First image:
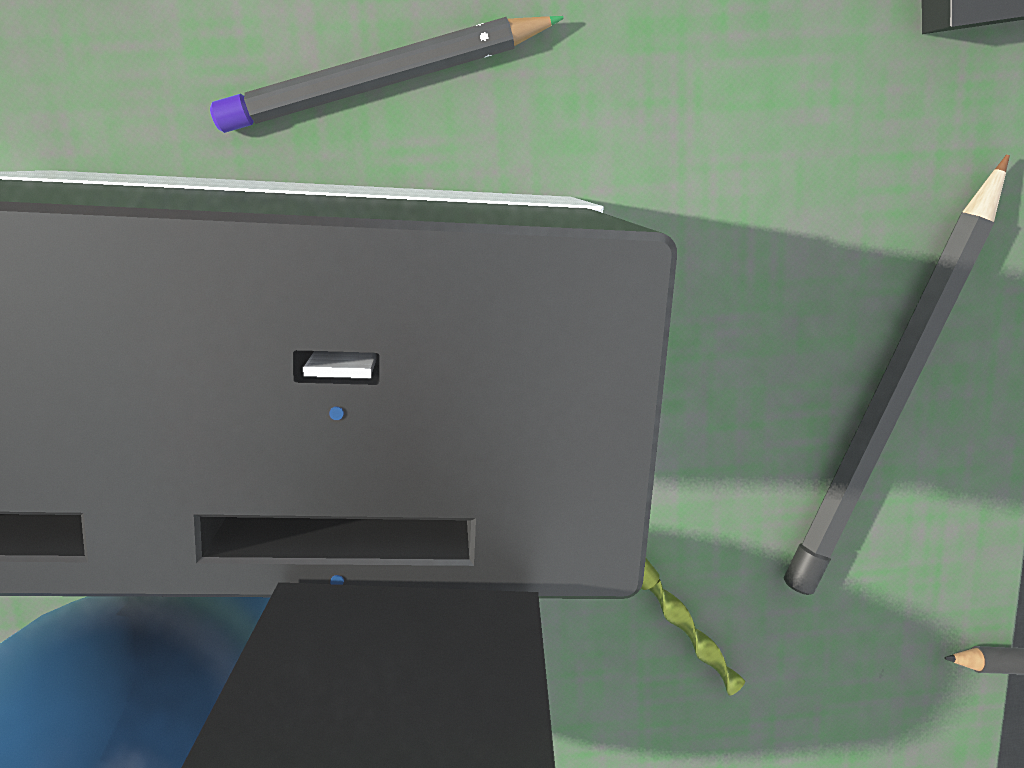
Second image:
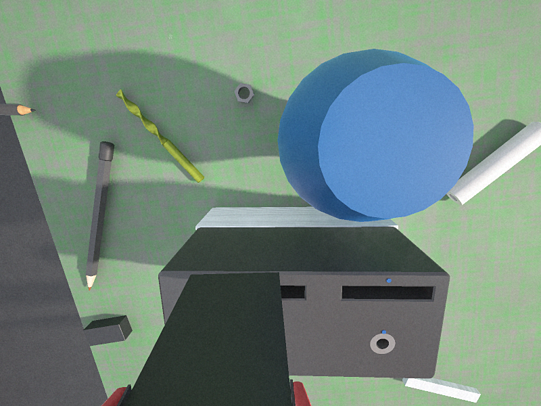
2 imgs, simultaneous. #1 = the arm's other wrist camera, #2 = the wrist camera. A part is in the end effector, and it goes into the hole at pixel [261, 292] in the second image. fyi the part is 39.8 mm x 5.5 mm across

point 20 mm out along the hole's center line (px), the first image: x=318, y=609
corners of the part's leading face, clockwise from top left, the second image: x=190, y=274, x=279, y=271, x=279, y=282, x=191, y=285
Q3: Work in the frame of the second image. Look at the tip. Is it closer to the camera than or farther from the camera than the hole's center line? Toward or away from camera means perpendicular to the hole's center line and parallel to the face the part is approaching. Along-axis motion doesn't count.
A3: closer
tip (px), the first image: x=408, y=602
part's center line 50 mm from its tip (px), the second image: x=216, y=371
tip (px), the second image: x=235, y=278
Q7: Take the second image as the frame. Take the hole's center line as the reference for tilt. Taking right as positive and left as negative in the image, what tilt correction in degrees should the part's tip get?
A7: 4°
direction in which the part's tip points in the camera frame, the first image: [-0.02, -0.26, 0.97]
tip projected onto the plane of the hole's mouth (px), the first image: x=409, y=593
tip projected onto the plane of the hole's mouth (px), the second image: x=236, y=275
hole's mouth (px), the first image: x=337, y=540
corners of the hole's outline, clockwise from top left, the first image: x=198, y=518, x=471, y=522, x=469, y=561, x=200, y=559
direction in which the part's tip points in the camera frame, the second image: [-0.02, -0.26, 0.97]
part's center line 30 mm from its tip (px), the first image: x=382, y=732
